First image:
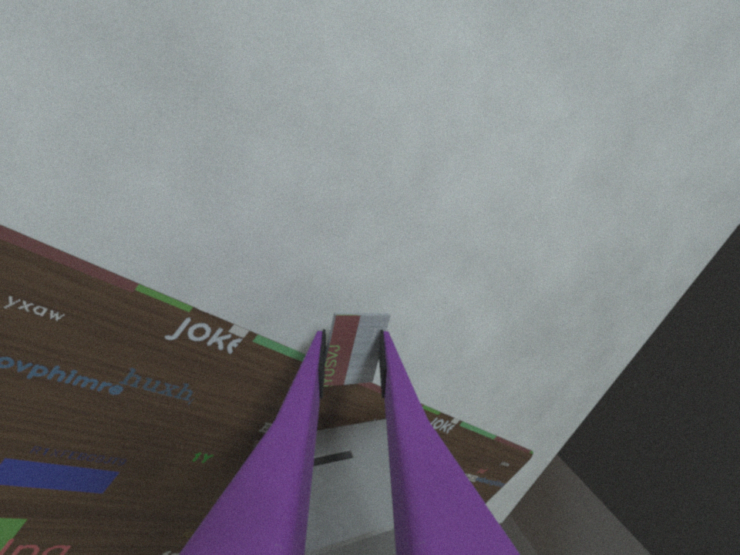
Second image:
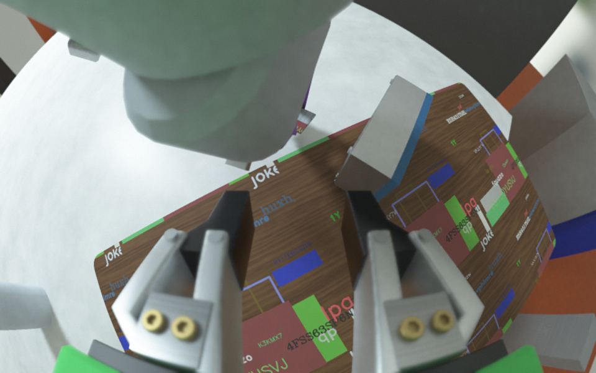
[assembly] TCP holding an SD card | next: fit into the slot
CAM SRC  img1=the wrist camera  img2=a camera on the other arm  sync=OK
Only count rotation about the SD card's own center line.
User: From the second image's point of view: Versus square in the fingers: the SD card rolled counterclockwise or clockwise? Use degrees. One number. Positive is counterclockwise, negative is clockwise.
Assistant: -24
